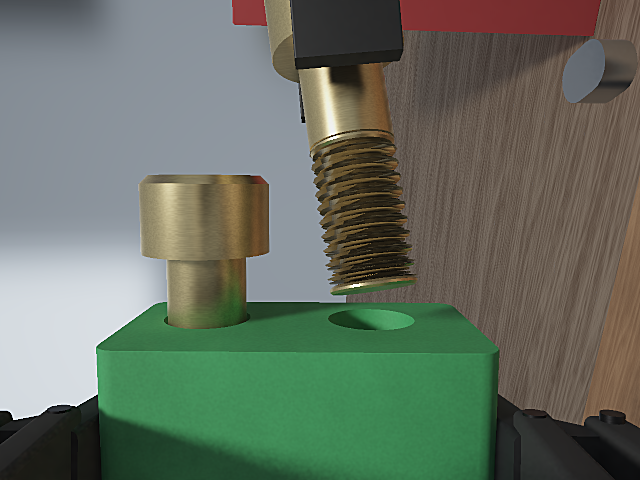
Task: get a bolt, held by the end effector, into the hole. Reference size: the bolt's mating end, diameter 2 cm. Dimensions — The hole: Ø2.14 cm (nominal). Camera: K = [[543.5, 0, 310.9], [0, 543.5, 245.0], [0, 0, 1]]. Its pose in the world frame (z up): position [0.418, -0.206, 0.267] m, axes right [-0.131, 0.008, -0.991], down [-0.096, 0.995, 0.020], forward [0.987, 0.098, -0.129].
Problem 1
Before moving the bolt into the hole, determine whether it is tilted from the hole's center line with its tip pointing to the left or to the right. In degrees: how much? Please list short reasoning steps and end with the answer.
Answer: Tip at (373, 289)
50 mm back along its center line: (341, 75)
If it were straight, that would be at (377, 52)
The difference has a component of 37.4 px to the left
At about 4.56 px/mm, that's 37.4 / 4.56 = 8.2 mm
Its rear end leans asin(8.2 / 50) = 9° that way, so its tip points to the right
=> 9° right
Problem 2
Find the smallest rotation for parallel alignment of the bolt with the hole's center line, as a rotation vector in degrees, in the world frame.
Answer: [6, 0, -16]
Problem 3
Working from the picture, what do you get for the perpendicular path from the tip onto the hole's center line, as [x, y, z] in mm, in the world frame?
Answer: [15.3, -0.2, -3.2]
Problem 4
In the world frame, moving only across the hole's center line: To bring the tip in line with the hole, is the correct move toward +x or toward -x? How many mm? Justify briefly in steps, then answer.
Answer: Move to the right ≈ -0.6 mm, along [-0.24, 0.01, -0.97]
Move further from the camera ≈ 15.6 mm, along [0.97, -0.01, -0.24]
x: -0.6 × -0.24 + 15.6 × 0.97 = 15.3 mm
=> 15.3 mm +x
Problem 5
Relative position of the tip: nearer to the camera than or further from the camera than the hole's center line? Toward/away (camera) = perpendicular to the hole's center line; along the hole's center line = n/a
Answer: Nearer
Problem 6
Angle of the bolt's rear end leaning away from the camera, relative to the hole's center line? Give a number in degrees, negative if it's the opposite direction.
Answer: 14
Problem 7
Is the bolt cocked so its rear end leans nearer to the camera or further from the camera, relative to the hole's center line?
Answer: Further
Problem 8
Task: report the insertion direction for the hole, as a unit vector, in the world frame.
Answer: [0.01, 1.00, 0.01]
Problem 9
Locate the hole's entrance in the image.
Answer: (370, 318)
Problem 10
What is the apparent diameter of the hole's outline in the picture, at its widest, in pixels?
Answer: 86
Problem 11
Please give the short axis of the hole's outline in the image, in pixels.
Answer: 21
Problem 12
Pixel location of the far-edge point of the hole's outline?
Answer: (371, 309)
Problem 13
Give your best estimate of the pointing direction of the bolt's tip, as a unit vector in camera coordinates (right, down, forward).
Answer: [0.13, 0.98, -0.15]
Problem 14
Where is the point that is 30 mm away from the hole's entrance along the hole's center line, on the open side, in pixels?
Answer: (372, 197)
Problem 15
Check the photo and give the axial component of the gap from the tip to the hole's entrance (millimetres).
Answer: 10.4
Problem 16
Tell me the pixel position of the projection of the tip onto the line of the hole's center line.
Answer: (371, 277)
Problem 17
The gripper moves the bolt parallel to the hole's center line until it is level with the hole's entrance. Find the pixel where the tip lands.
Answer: (373, 336)
